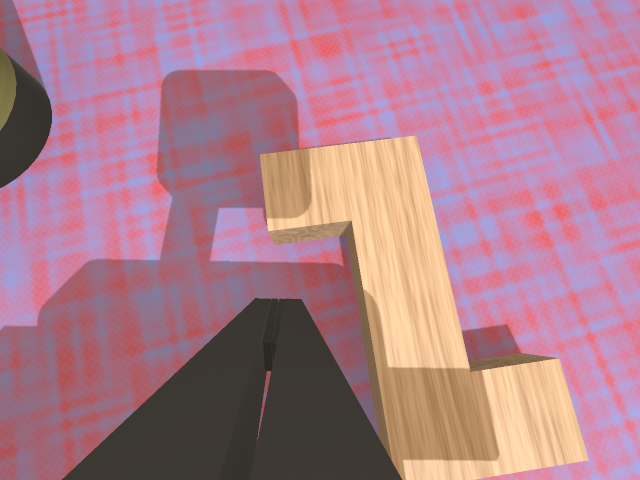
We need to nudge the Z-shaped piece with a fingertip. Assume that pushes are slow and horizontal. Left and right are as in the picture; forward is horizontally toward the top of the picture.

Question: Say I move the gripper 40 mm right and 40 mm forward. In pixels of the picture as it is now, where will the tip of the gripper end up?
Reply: (413, 179)

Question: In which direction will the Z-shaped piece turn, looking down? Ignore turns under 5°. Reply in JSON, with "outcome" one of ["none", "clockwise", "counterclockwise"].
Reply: {"outcome": "clockwise"}
